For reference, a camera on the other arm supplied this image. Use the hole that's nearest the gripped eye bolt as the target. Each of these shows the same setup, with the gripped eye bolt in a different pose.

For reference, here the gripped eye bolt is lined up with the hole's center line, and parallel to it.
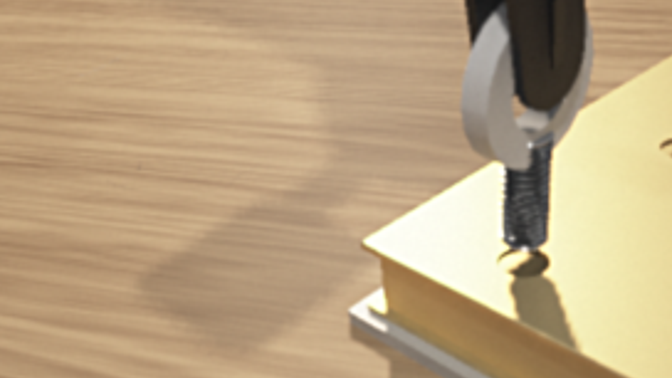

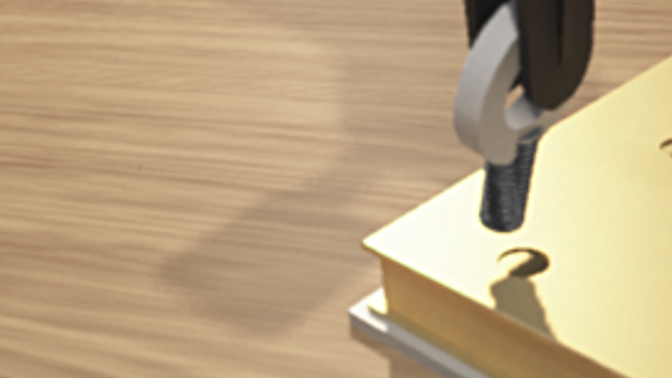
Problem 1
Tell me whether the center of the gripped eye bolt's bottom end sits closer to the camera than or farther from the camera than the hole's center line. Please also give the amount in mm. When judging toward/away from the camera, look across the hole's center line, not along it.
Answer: farther, 4 mm
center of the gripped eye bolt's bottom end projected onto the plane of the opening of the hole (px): x=500, y=251

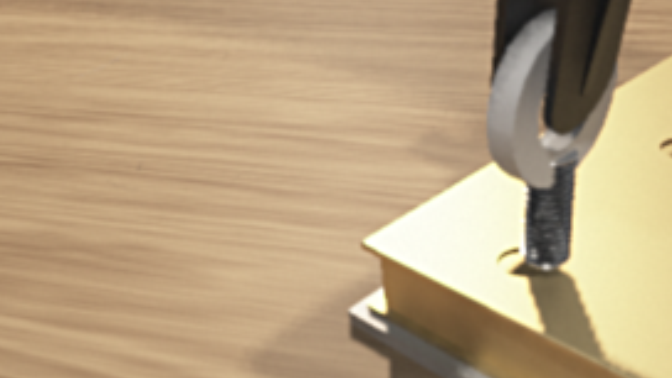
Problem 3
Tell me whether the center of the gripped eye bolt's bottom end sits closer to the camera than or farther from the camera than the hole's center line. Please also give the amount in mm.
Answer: closer, 2 mm
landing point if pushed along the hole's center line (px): x=545, y=267

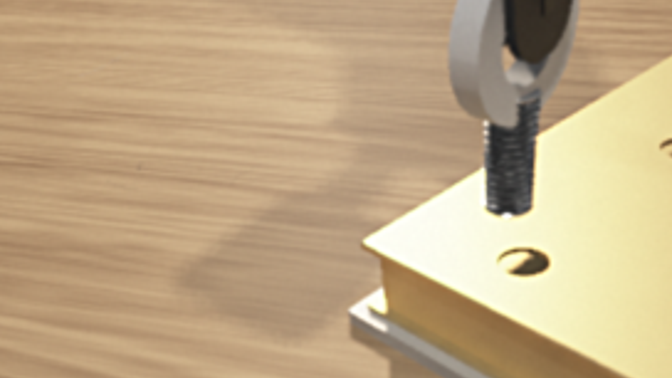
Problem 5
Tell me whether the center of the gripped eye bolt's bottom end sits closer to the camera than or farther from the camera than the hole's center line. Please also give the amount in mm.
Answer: closer, 5 mm
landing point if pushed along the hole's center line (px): x=506, y=276

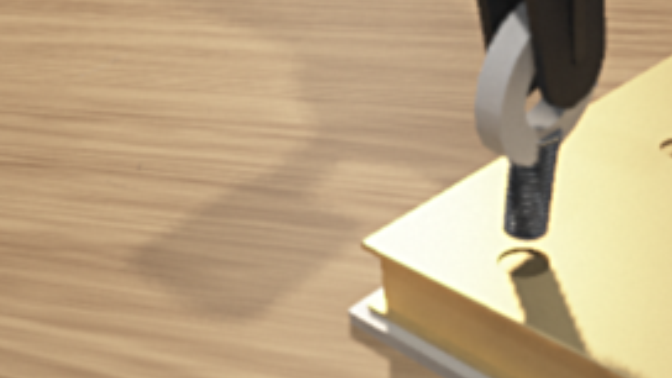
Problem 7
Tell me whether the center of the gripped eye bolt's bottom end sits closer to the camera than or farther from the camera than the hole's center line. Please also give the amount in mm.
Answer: farther, 4 mm
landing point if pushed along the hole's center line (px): x=524, y=250

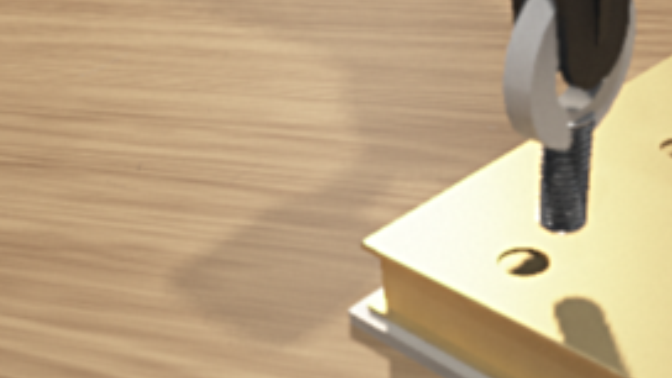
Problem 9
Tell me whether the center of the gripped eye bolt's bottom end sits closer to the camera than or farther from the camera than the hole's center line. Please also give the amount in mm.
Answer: 0 mm
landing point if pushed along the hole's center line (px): x=559, y=264

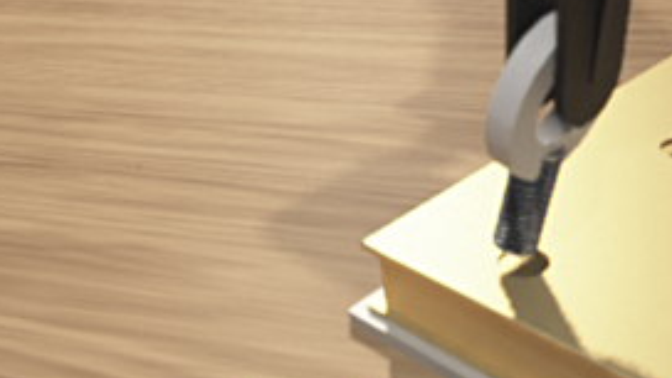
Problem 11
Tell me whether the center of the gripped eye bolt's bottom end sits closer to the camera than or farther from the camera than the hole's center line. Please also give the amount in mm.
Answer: farther, 1 mm
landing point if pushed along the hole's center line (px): x=514, y=259

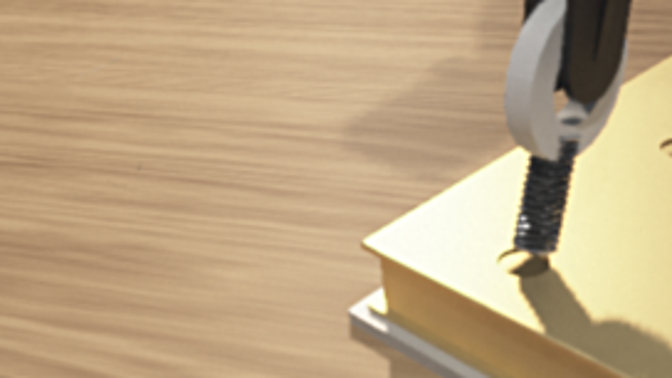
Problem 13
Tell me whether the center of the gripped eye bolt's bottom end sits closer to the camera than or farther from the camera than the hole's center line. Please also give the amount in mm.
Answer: closer, 1 mm
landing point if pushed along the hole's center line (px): x=533, y=263
